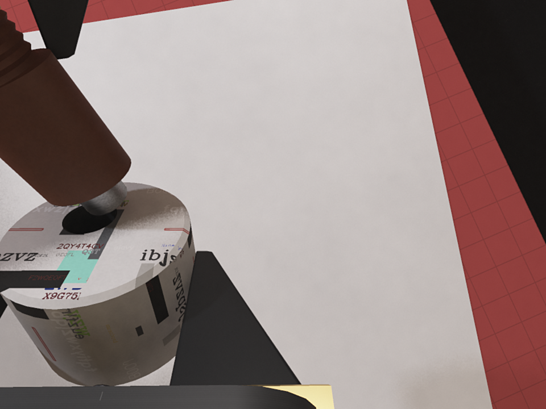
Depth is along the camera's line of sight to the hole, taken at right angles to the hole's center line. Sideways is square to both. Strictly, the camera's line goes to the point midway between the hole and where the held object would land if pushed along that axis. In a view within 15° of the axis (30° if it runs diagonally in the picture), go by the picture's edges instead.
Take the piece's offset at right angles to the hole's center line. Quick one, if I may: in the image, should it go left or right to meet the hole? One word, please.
left

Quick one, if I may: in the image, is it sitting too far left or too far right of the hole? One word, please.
right

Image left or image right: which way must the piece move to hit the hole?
Image left

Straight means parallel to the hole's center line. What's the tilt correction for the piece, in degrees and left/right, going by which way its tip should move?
19.4° left

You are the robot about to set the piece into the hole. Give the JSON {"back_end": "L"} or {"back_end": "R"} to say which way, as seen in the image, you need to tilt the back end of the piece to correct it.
{"back_end": "R"}

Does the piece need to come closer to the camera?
Yes.

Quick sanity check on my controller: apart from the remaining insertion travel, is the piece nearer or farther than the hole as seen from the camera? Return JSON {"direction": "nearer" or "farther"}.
{"direction": "farther"}
